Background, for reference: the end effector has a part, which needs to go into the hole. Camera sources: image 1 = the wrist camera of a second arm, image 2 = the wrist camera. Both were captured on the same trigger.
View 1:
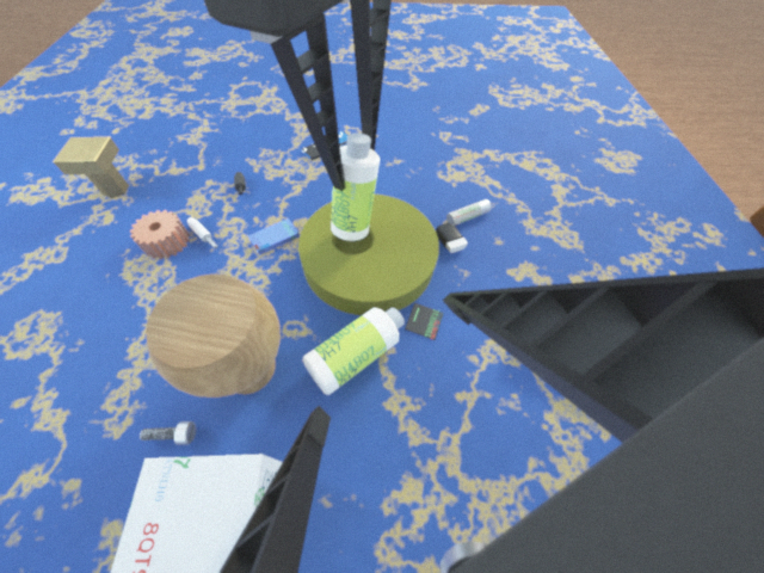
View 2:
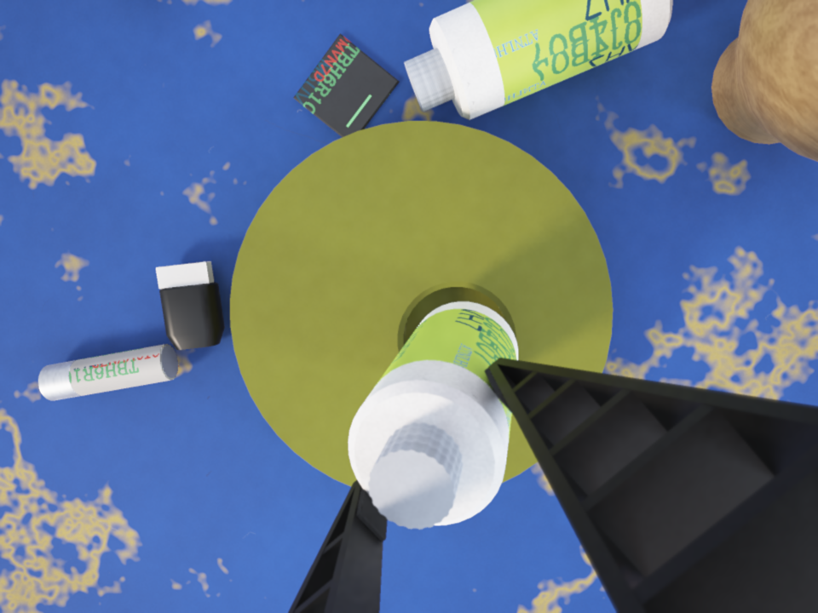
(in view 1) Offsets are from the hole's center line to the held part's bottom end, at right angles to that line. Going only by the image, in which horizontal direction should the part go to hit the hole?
Rightward
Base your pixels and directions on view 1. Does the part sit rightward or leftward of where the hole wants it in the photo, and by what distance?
Leftward, 3 mm
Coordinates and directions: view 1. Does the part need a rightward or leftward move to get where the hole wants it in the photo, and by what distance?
Rightward, 3 mm
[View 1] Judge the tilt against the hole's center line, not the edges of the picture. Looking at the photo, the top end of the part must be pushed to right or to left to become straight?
left
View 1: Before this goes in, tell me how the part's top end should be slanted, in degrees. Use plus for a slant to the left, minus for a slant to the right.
+7°
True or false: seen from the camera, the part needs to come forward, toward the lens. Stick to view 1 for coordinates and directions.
True
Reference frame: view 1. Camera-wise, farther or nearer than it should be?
Farther
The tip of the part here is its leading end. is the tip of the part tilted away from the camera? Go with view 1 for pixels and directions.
no
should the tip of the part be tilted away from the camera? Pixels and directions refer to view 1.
yes
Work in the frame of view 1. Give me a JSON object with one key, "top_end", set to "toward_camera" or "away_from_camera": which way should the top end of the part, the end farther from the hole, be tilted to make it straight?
{"top_end": "toward_camera"}
